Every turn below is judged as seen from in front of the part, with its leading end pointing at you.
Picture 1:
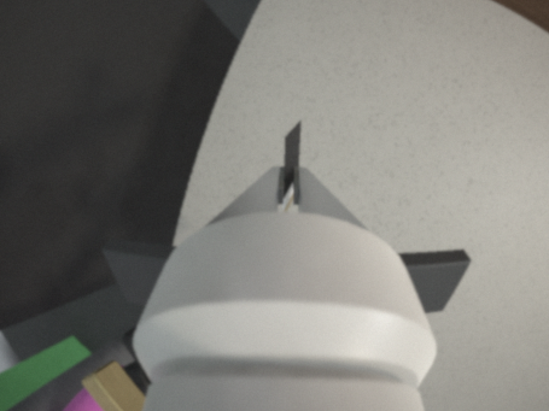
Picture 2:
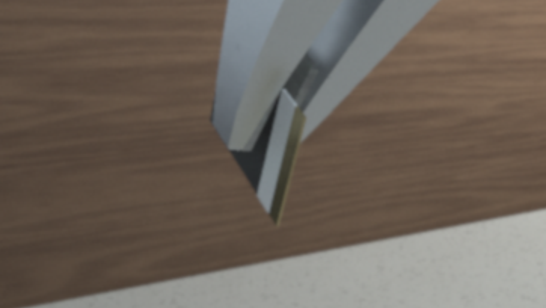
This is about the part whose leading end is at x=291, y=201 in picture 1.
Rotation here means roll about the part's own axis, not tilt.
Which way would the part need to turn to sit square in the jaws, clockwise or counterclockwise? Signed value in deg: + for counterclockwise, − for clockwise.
-14
